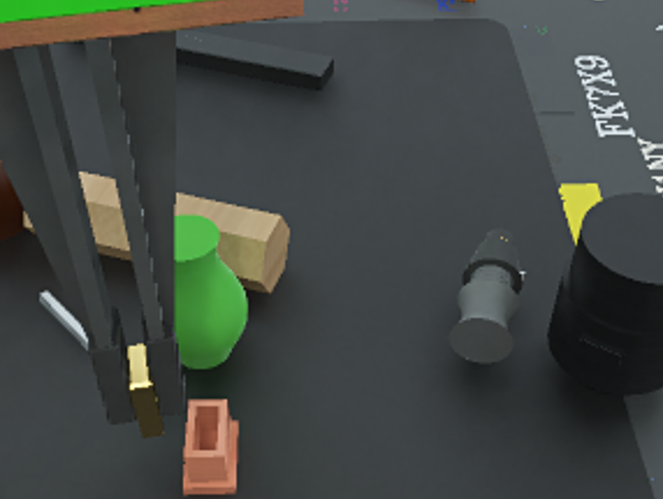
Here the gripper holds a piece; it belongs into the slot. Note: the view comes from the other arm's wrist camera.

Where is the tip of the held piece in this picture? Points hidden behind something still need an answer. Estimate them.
[151, 417]

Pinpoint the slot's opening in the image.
[206, 427]

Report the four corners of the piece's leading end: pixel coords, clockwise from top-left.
[142, 400], [157, 398], [161, 434], [146, 437]

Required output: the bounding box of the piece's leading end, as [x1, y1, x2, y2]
[142, 398, 161, 437]

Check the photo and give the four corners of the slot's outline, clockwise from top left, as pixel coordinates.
[196, 406], [219, 405], [216, 450], [192, 450]

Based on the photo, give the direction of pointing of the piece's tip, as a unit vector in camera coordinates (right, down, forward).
[0.00, 0.65, 0.76]

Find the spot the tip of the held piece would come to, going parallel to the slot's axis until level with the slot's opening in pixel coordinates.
[154, 429]

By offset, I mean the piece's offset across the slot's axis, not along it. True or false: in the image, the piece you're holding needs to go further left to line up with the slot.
False

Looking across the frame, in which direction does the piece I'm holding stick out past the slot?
To the left.

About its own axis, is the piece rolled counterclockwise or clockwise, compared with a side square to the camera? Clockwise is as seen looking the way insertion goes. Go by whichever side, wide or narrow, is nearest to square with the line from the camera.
Clockwise

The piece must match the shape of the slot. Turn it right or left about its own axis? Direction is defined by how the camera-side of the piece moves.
Left

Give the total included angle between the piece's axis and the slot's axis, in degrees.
0°
